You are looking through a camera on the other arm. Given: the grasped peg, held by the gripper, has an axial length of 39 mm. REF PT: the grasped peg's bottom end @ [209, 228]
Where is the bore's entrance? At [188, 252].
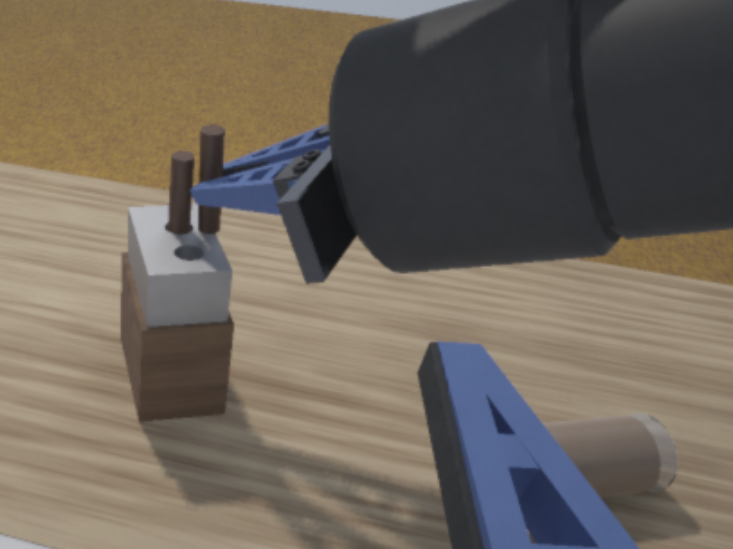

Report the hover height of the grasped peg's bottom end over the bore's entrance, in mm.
1 mm
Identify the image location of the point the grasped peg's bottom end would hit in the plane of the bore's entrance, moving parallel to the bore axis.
[208, 230]
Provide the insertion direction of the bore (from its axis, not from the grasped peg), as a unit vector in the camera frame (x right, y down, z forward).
[-0.05, 0.86, 0.50]
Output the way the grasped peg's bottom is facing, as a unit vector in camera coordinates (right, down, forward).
[0.00, 0.83, 0.55]
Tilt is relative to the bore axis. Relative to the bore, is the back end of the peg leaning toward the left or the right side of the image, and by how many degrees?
Toward the left side, 2 degrees
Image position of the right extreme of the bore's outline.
[204, 253]
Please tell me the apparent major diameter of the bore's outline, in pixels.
30 px
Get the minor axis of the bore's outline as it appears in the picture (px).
15 px
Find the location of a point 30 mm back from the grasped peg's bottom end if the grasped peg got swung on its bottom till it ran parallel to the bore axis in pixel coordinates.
[215, 151]
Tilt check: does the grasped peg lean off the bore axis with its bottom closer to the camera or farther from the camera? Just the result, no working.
Farther
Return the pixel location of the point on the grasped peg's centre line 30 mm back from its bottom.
[211, 153]
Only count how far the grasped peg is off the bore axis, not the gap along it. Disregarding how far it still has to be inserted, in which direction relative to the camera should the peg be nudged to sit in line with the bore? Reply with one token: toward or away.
toward
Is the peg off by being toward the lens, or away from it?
Away from the lens, 17 mm.
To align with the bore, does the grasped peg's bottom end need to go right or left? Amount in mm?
Left, 6 mm
